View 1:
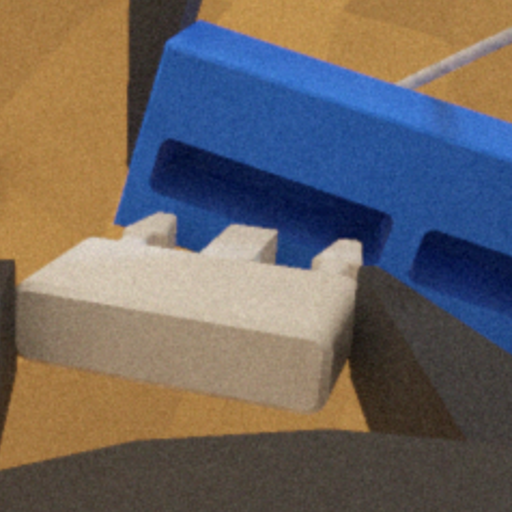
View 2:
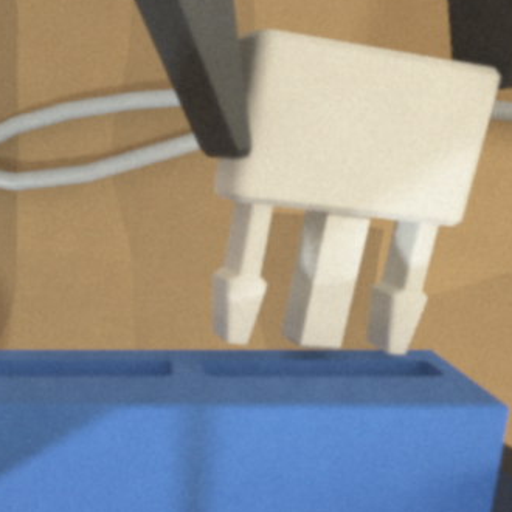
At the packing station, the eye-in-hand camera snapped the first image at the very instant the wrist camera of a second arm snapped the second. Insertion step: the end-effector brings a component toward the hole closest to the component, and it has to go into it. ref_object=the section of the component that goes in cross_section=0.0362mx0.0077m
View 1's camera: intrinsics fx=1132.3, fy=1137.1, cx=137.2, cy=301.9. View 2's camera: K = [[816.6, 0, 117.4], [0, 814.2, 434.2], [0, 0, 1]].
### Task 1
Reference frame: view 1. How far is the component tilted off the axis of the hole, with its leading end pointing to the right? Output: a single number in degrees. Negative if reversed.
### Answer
7.2
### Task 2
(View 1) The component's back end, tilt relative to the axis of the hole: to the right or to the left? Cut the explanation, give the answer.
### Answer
Left
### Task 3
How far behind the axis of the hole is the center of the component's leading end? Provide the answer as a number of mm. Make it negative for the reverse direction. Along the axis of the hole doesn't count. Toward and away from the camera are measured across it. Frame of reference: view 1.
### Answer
7.4
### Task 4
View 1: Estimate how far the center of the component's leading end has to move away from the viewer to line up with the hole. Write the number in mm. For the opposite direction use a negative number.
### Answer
-7.4
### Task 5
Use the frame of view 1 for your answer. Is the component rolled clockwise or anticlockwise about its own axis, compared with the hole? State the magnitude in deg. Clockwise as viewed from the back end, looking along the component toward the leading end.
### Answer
Anticlockwise, 13.7°
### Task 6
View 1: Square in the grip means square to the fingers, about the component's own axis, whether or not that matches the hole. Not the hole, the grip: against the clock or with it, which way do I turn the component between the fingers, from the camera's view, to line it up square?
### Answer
against
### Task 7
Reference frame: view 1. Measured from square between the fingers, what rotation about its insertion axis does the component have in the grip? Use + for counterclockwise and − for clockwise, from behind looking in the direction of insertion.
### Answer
-2.1°
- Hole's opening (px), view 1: (269, 202)
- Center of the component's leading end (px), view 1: (253, 250)
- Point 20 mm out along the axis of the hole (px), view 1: (252, 240)
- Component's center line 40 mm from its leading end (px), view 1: (174, 335)
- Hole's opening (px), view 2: (319, 367)
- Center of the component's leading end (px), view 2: (309, 342)
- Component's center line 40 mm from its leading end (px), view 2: (364, 86)
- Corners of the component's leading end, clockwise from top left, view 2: (210, 330), (382, 342), (406, 354), (227, 343)
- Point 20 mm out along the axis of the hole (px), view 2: (331, 241)
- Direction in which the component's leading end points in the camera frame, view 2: [-0.13, 0.93, 0.35]
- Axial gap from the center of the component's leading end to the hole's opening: 2.2 mm
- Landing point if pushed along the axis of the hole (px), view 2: (308, 355)
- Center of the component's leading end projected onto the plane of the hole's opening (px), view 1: (255, 246)
